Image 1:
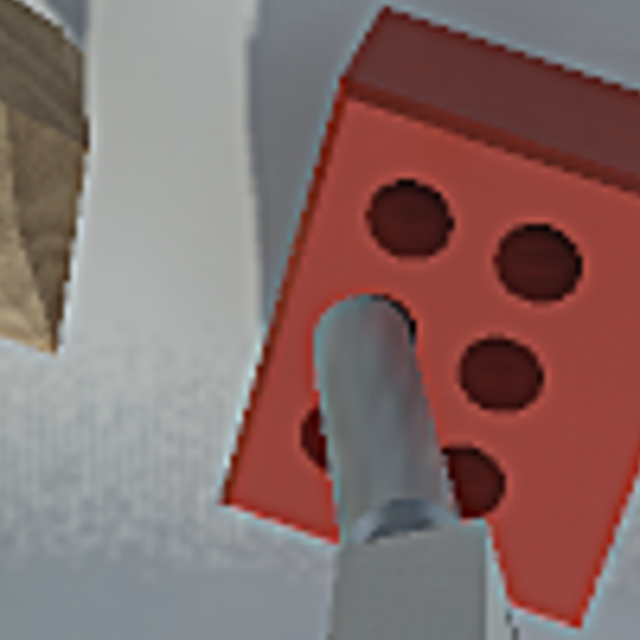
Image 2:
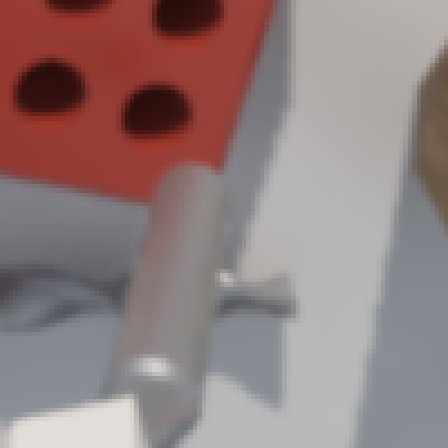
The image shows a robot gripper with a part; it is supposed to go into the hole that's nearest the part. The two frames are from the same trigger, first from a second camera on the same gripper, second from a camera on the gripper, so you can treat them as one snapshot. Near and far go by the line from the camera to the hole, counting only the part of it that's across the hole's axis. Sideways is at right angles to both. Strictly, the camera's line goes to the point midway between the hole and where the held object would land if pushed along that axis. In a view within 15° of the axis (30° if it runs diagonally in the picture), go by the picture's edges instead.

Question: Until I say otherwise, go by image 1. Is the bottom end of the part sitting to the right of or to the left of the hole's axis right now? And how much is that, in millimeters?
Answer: 0.1 mm left
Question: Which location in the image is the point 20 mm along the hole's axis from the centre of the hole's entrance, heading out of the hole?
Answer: [370, 316]
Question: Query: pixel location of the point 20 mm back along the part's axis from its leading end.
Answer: [382, 442]
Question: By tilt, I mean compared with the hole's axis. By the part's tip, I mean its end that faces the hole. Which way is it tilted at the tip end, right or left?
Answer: left
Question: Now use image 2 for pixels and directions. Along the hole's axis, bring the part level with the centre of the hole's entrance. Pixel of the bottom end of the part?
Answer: [156, 118]
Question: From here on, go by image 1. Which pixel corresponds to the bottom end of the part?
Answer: [360, 337]
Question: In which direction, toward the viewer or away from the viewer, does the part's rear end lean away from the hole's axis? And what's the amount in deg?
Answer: 12 deg toward
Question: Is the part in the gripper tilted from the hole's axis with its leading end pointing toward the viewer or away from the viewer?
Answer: Away
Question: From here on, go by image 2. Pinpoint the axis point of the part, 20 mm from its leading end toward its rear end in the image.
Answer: [173, 296]
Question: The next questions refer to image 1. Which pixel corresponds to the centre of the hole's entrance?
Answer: [409, 220]
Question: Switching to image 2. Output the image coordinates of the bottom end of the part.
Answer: [194, 196]
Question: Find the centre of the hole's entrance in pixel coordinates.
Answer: [156, 117]
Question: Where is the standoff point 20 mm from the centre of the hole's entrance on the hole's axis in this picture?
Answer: [186, 180]
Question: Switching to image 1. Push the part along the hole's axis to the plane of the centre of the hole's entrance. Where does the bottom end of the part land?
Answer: [409, 219]
